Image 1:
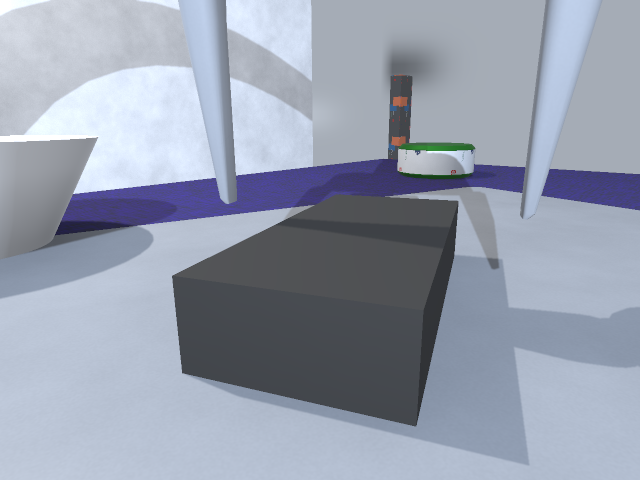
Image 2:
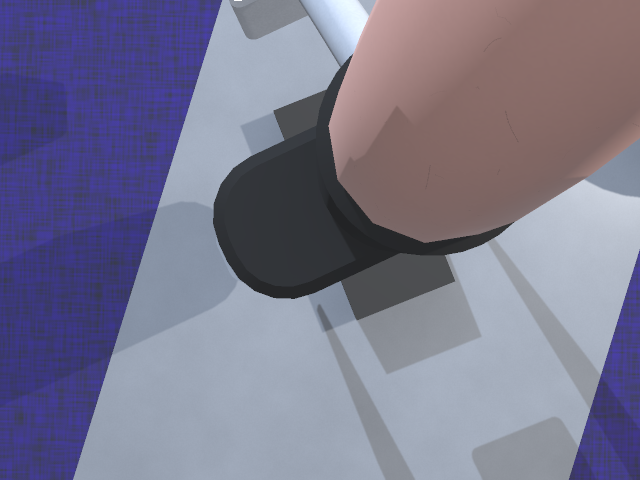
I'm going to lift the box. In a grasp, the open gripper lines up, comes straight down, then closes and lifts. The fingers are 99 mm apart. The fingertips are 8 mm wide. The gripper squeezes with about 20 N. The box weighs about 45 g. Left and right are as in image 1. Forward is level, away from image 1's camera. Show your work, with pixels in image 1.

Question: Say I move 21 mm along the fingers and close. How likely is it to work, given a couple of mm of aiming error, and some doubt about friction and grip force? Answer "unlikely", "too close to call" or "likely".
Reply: Open fingertips: [236, 255] and [513, 280]
Their height above the table: 10 mm
Way in: clear.
The fingers overlap it by 15 mm from their tips.
Width at the pads: 57 mm
Once gripped, the pads press on it head-on.
Weight: about 45 g
Center of mass: [359, 262], 3 mm horizontally from the middle of where it's gripped
The pads can hold that.
Answer: likely
